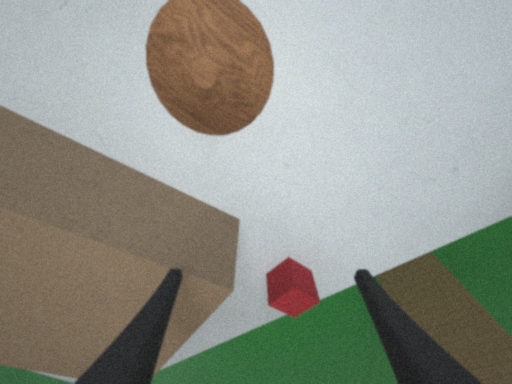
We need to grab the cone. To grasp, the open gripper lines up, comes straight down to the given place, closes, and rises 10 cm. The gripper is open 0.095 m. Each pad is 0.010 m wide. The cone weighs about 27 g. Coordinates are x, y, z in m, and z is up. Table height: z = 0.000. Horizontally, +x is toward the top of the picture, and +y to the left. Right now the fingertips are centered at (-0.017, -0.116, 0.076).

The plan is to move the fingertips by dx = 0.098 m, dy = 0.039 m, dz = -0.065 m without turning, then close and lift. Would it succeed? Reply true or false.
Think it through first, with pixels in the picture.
Open fingertips: (113, 61) and (283, 65)
Their height above the table: 0.012 m
Way in: clear.
The fingers overlap it by 0.011 m from their tips.
They meet a corner or a slope.
That's too steep for friction to hold.
Answer: false
